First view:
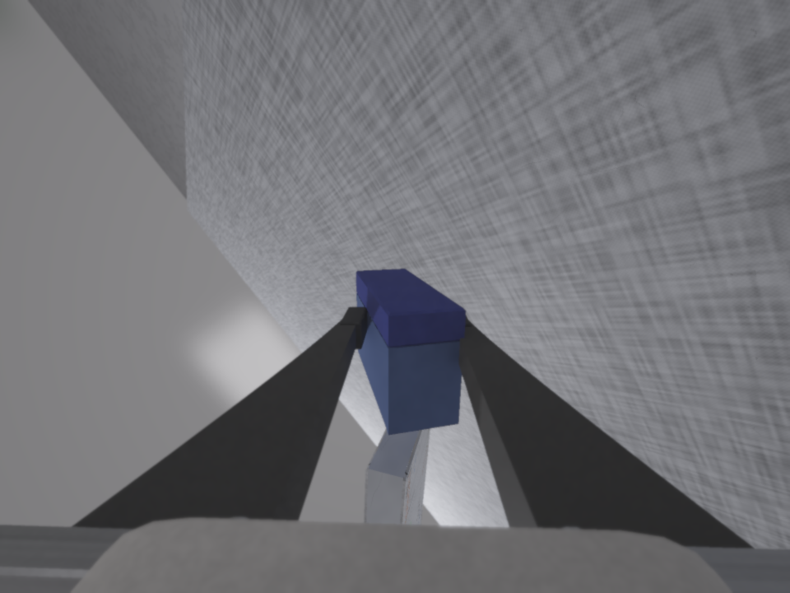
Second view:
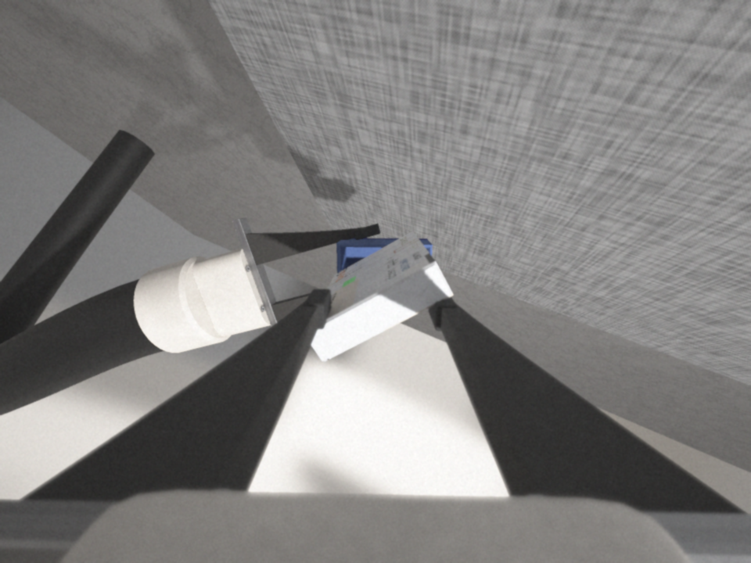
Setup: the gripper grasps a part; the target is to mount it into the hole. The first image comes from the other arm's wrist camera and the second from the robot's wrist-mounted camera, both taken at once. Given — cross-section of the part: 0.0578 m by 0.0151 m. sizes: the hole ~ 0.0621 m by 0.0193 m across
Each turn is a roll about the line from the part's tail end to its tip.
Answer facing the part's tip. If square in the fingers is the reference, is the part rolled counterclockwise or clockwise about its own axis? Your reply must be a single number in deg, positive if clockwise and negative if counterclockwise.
30
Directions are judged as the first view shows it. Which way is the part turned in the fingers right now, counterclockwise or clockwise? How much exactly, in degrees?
30 degrees clockwise
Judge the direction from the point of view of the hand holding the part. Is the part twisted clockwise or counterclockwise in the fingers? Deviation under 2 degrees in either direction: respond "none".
counterclockwise
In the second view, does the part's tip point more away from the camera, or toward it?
away
